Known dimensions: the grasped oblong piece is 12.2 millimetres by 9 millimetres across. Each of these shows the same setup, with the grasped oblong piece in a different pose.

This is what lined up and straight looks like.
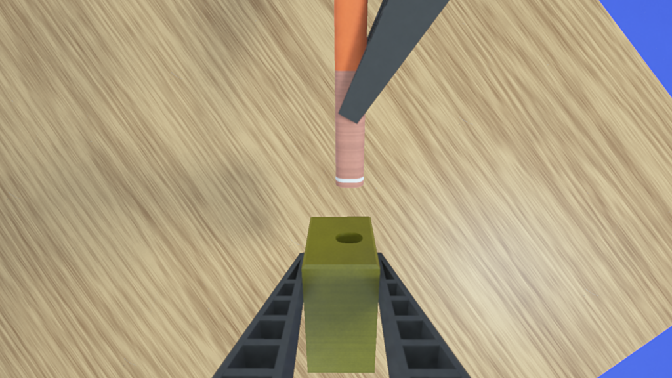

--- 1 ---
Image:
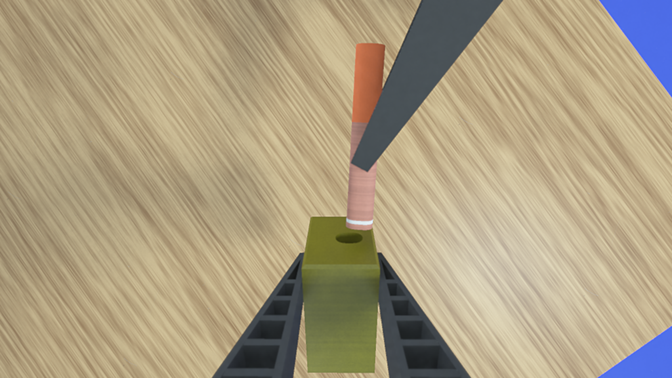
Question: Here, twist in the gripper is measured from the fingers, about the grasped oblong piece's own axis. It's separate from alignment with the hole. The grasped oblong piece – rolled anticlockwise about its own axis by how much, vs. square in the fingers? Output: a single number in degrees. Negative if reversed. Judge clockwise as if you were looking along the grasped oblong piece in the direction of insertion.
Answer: 4
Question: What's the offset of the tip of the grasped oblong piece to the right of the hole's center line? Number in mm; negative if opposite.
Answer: 4.6
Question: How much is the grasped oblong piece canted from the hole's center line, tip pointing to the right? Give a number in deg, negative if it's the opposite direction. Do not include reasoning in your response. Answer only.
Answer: -2
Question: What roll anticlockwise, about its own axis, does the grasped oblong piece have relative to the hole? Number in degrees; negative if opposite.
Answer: -4
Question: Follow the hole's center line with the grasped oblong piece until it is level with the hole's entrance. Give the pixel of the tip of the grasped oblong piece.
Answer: (358, 238)

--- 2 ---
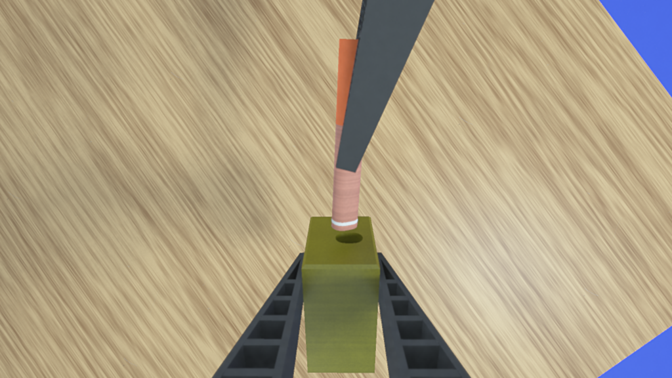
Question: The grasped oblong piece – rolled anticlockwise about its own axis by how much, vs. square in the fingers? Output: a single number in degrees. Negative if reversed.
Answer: 25
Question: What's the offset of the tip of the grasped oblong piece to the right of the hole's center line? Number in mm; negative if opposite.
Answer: -2.3
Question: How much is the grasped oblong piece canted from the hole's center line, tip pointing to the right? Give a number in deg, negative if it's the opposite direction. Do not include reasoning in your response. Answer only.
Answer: -3
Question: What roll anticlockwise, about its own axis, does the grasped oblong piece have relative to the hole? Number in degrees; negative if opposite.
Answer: 25
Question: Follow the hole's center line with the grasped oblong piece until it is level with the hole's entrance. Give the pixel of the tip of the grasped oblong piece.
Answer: (344, 237)

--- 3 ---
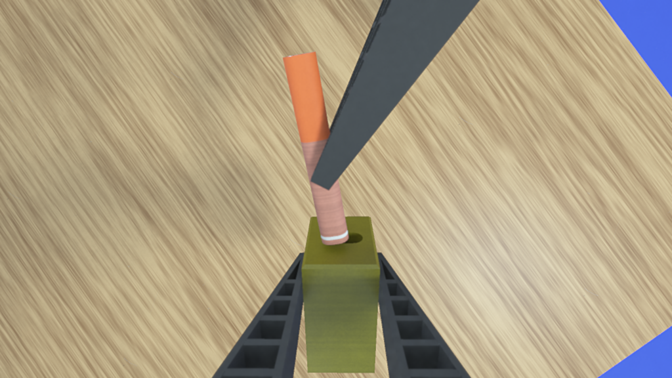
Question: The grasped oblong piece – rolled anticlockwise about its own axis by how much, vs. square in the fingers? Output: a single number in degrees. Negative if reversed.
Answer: 0
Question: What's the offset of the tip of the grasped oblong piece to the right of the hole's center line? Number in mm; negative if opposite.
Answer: -6.4
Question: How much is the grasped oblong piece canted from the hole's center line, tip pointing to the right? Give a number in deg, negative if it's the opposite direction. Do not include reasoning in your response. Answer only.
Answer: 9
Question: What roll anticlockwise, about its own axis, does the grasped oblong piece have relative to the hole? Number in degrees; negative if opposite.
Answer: 0
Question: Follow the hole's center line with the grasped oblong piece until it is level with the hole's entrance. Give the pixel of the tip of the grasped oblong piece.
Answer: (335, 244)

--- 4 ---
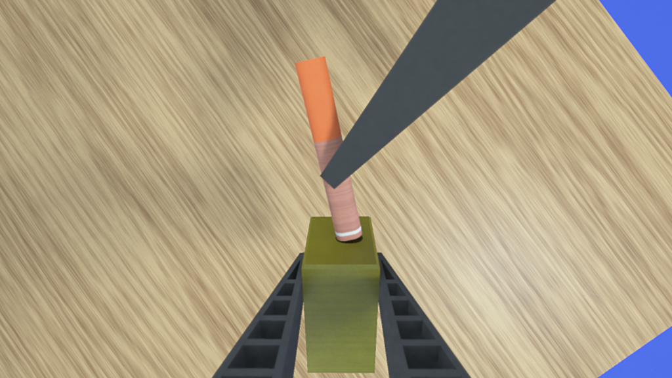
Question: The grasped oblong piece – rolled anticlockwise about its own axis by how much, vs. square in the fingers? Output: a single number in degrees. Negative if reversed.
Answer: 19
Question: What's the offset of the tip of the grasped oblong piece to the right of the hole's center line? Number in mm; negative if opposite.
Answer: 0.1
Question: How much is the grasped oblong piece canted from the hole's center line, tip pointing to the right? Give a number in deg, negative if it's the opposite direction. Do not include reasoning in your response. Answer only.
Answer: 12
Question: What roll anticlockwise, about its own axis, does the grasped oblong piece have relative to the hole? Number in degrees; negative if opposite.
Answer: 2
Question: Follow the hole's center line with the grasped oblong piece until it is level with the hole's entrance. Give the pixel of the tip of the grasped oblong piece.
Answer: (349, 237)
